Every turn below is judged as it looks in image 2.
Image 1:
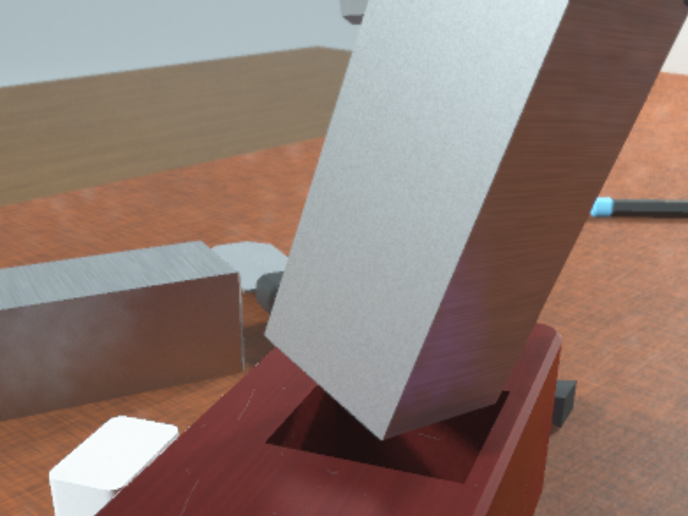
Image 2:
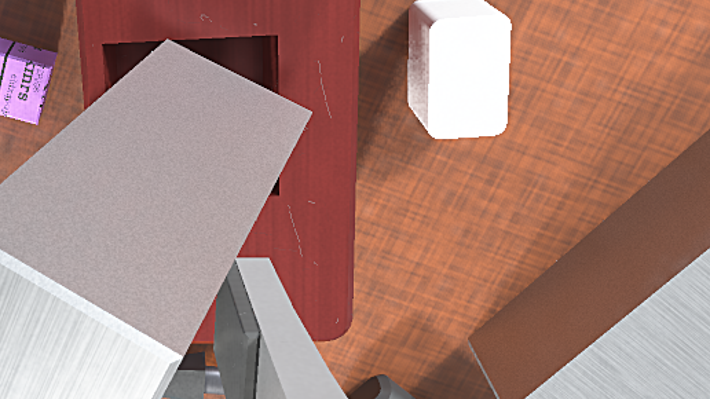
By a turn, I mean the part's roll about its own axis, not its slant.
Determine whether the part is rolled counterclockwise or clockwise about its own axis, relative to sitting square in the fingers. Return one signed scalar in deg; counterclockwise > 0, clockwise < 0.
-20
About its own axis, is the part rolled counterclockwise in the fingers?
no
